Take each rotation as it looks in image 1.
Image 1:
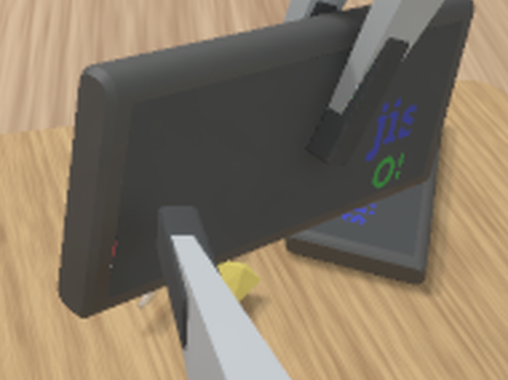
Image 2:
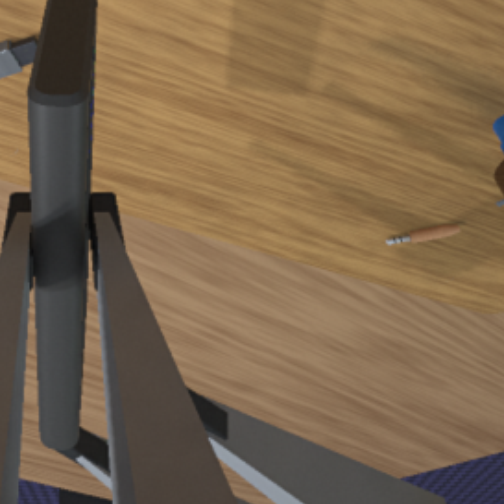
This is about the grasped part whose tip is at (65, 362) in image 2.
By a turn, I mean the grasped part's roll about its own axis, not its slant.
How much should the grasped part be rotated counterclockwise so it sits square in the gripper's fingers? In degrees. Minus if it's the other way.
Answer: -4.8
